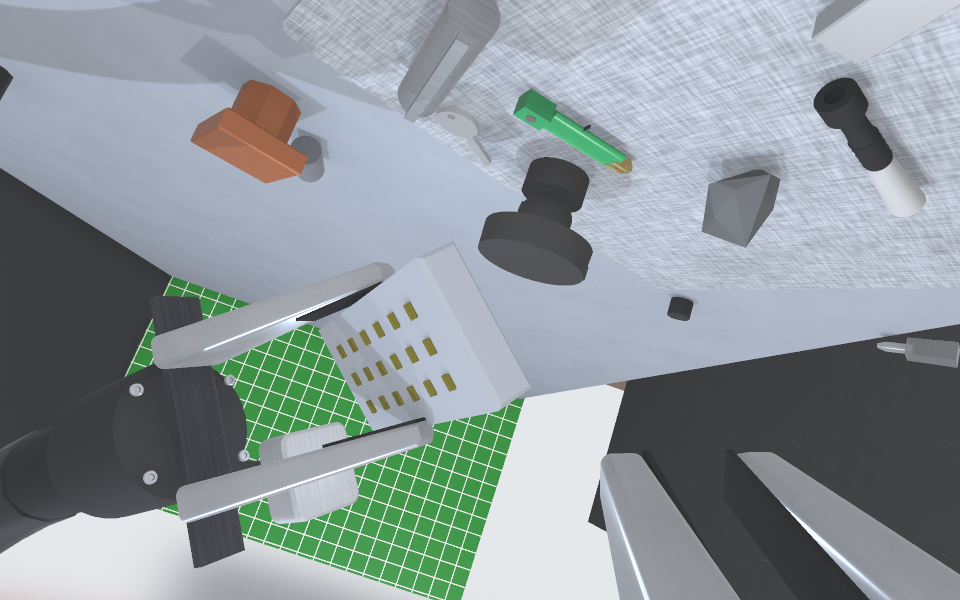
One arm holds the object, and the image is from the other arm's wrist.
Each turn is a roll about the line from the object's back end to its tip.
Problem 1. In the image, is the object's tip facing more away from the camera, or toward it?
Toward
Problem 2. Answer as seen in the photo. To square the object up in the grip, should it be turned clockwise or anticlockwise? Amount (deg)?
Clockwise, 17 degrees
